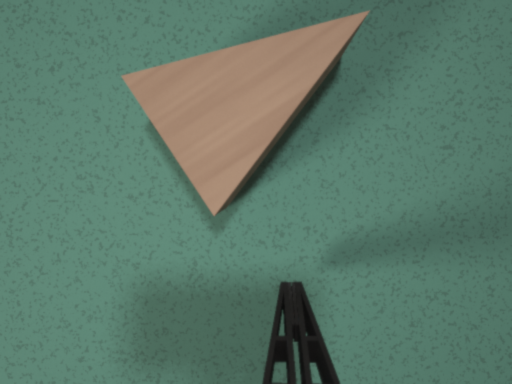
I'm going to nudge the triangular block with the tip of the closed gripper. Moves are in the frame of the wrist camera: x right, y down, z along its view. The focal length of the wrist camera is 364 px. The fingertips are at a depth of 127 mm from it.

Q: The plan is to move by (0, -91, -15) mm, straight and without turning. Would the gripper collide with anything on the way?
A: Yes.
